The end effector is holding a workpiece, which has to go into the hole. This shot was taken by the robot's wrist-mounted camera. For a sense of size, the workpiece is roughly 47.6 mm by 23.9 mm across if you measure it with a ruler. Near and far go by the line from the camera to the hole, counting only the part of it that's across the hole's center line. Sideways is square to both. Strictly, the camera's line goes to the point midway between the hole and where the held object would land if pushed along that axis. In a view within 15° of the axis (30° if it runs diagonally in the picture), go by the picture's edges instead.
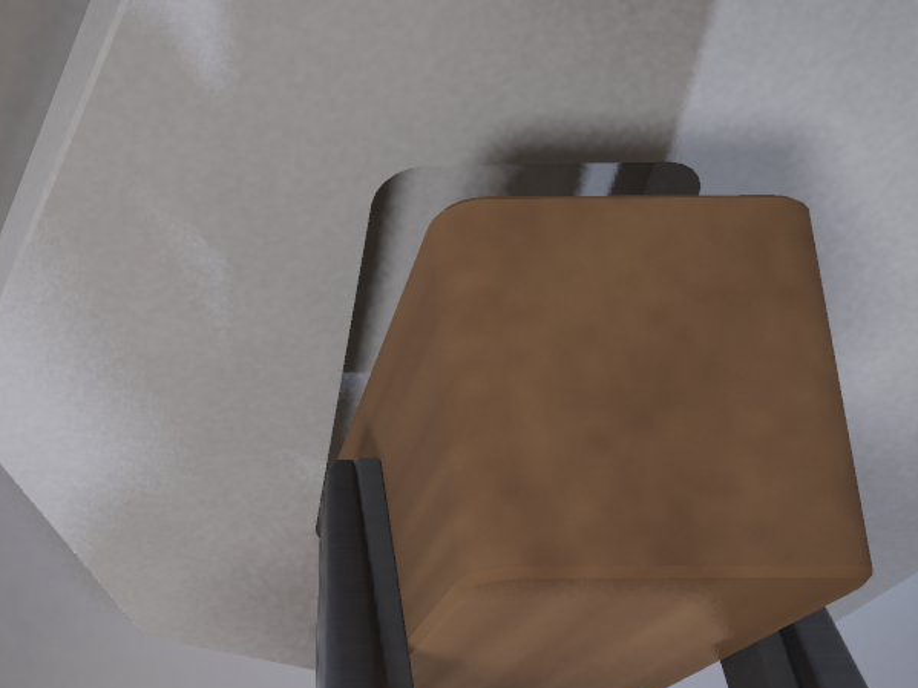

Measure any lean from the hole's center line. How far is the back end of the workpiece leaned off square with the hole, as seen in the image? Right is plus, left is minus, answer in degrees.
-6°
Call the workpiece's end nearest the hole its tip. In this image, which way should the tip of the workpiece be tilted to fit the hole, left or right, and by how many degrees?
Left, 6 degrees
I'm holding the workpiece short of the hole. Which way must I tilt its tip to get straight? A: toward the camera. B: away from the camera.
B
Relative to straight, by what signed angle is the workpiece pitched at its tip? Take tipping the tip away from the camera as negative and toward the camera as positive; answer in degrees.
+16°
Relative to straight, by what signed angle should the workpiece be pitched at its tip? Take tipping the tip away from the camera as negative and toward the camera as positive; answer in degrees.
-16°
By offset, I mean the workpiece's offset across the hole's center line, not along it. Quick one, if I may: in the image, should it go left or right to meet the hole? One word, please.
left
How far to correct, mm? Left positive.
3.8 mm
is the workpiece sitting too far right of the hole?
yes
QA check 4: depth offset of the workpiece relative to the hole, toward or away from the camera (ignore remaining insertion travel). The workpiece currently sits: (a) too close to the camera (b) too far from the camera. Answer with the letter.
a
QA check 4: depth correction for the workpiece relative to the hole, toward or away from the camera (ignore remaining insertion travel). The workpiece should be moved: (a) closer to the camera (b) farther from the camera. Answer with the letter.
b
